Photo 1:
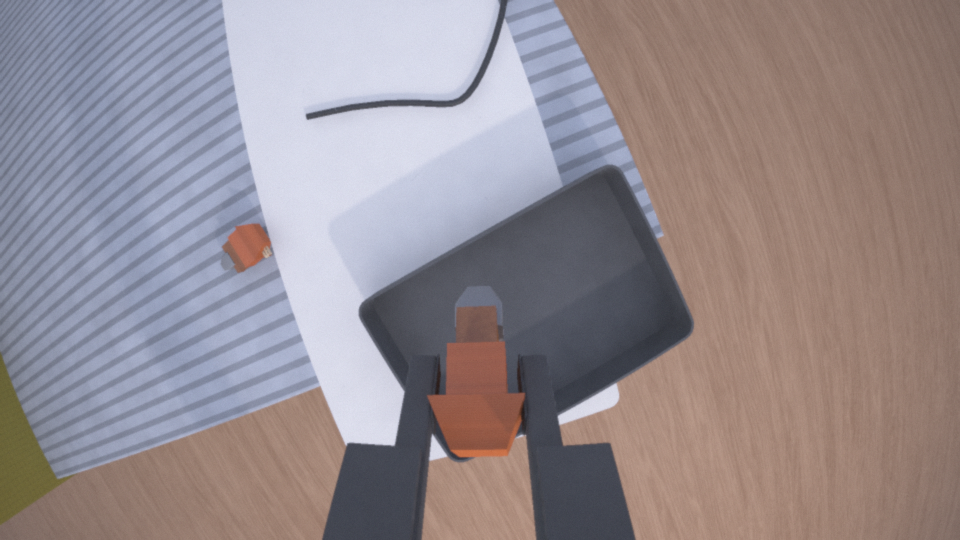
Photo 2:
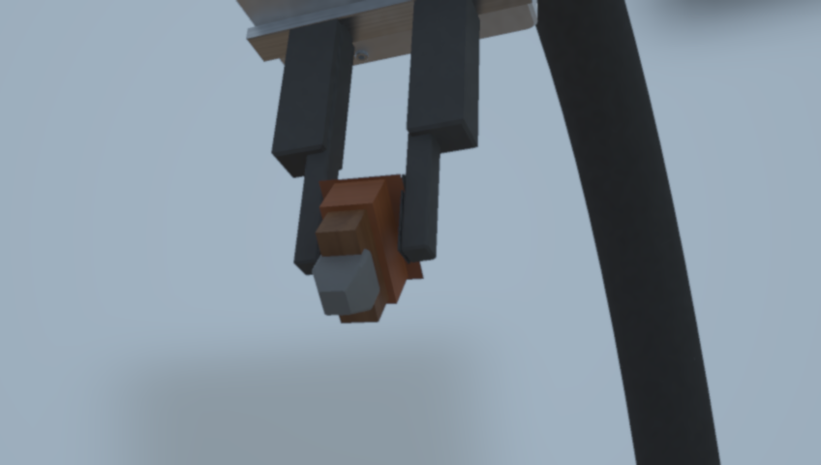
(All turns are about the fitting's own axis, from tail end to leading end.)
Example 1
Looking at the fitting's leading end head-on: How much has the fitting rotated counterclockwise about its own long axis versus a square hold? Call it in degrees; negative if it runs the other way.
-4
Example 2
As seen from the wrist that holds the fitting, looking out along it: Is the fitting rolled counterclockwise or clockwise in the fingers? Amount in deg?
counterclockwise, 4°
